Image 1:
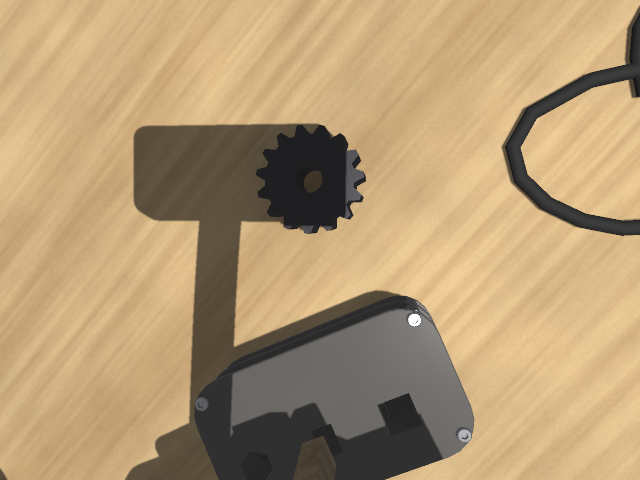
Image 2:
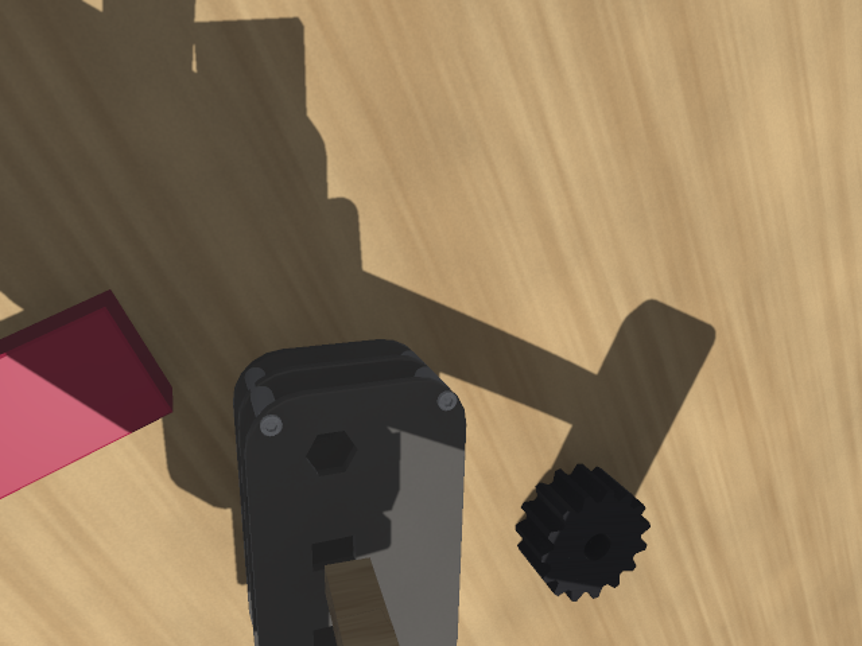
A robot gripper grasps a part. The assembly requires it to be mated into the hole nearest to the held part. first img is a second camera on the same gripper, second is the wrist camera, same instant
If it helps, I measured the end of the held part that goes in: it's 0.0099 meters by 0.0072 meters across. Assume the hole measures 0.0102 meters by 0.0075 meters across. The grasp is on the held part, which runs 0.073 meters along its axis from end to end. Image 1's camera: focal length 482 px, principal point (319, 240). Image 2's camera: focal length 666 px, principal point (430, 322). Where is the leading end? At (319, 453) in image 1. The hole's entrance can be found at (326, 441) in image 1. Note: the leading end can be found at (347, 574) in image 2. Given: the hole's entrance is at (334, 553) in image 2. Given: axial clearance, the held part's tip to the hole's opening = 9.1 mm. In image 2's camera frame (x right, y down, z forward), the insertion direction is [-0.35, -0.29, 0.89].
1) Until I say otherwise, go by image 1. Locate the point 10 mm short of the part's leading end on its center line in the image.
(316, 471)
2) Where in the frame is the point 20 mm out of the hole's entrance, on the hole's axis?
(317, 472)
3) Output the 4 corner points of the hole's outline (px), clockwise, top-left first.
(310, 431), (330, 423), (343, 452), (322, 460)
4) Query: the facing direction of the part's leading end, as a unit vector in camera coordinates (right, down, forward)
[0.09, -0.08, 0.99]
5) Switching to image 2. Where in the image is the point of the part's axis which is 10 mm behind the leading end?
(356, 606)
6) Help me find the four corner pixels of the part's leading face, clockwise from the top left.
(324, 564), (369, 556), (369, 583), (325, 591)
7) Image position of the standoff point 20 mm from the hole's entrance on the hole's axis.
(356, 612)
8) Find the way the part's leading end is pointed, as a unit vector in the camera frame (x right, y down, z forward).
[-0.30, -0.32, 0.90]
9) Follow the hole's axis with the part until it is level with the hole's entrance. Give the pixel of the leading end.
(337, 549)
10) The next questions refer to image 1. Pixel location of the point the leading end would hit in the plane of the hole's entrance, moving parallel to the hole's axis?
(323, 440)
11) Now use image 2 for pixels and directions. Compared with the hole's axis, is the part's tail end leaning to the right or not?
no
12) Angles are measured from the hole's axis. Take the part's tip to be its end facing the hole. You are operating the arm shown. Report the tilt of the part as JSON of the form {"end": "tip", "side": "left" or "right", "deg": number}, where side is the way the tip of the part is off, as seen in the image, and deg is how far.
{"end": "tip", "side": "right", "deg": 4}
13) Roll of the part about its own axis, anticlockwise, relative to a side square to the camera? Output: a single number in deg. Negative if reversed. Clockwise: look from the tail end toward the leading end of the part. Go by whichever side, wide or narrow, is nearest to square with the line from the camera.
-12
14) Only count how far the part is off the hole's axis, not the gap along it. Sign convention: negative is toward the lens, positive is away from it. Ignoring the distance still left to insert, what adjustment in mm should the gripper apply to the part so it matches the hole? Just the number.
1
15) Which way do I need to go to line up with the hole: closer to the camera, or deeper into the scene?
Deeper into the scene.
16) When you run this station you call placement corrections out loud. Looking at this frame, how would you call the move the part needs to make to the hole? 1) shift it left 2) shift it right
1
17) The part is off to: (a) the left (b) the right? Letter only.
b
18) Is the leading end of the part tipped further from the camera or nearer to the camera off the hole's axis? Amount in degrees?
0°
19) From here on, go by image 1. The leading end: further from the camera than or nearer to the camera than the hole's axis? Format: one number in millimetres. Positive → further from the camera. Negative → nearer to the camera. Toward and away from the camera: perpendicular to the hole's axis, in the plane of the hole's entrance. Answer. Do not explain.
0
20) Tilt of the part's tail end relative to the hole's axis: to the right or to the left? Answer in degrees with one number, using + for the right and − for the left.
3
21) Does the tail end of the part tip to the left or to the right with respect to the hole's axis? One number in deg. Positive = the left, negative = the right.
-3
